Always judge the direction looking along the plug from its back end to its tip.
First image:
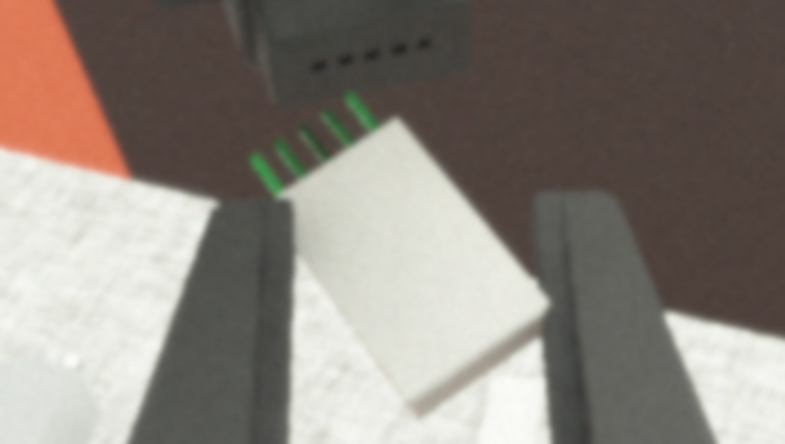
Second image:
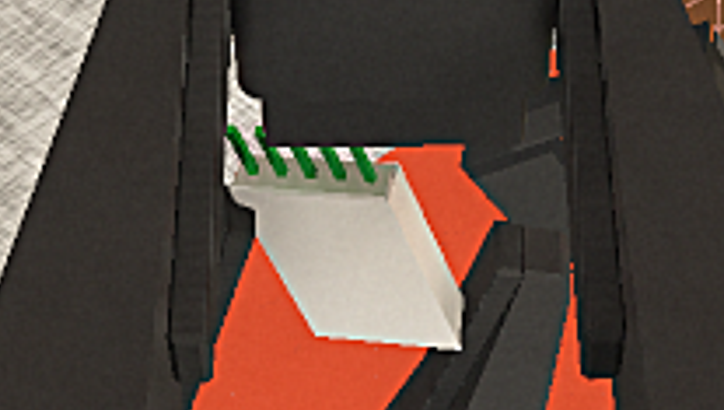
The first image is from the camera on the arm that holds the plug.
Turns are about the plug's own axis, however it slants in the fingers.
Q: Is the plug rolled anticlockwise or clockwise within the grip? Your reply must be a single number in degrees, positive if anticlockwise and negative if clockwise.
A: 15
